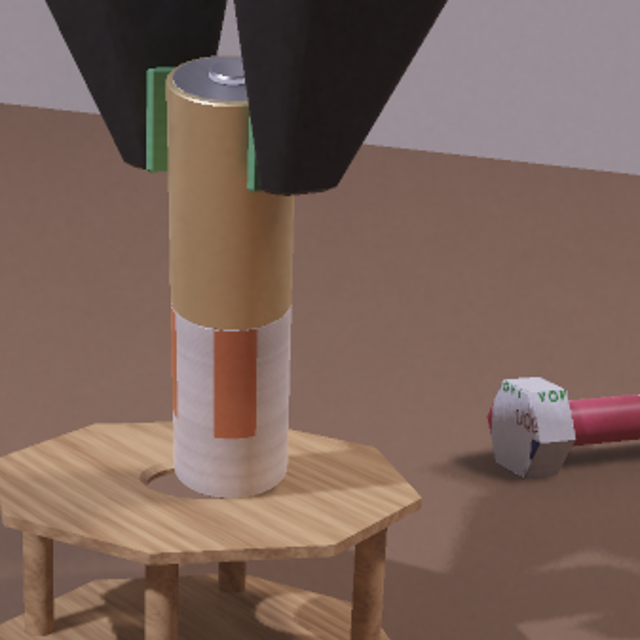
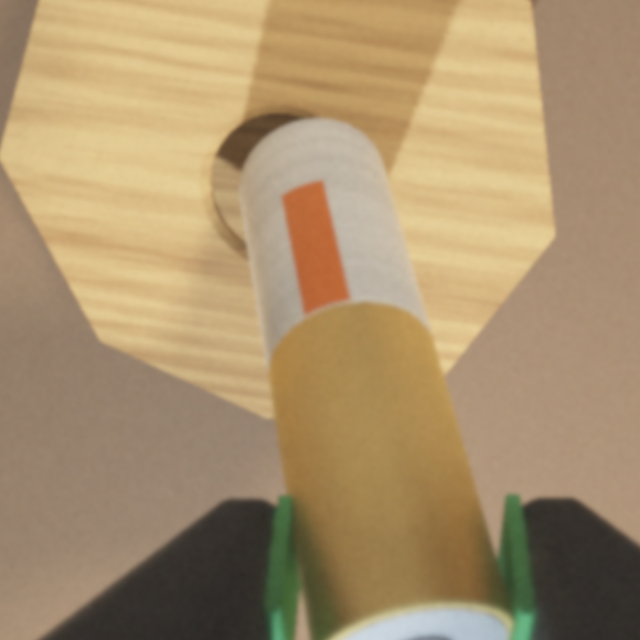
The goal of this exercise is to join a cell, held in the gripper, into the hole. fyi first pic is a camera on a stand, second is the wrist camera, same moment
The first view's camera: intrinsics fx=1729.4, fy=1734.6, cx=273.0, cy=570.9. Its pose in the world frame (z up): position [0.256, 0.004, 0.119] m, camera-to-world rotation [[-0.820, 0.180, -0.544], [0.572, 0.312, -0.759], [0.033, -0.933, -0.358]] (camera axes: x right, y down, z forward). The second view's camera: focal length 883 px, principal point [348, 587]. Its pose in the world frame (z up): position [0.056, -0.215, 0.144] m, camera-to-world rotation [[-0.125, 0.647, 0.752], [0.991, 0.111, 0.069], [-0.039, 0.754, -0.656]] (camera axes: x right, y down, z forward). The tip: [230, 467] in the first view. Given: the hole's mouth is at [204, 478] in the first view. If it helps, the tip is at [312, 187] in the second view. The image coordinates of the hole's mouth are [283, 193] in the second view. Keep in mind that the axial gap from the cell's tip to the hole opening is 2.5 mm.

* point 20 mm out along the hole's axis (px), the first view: [207, 358]
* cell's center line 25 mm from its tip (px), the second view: [344, 331]
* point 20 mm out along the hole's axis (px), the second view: [267, 275]
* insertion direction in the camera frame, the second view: [0.04, -0.75, 0.66]
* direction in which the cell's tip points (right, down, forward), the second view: [-0.16, -0.86, 0.49]
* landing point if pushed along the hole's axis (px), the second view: [313, 178]
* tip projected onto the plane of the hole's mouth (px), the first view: [230, 482]
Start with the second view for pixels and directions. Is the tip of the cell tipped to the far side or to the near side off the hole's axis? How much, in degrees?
near side, 9.1 degrees
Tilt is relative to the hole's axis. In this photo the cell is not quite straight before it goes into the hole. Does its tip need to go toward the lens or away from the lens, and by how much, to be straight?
Away from the lens, 9.1°
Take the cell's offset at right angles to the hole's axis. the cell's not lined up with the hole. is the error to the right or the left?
to the right
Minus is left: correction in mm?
-3.5 mm
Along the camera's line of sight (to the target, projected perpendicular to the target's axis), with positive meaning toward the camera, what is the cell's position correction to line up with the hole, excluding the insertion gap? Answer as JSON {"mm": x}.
{"mm": -2.8}
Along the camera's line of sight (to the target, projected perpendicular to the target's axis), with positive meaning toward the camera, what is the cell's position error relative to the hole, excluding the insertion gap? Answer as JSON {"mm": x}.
{"mm": 2.8}
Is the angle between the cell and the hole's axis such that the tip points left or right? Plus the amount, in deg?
left, 13.6 degrees
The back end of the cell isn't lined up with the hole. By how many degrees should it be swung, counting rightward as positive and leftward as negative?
-13.6°
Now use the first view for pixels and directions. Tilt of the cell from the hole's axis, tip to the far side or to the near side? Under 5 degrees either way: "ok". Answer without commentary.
far side
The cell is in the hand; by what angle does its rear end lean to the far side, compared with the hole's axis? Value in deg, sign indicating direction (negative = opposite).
-16.2
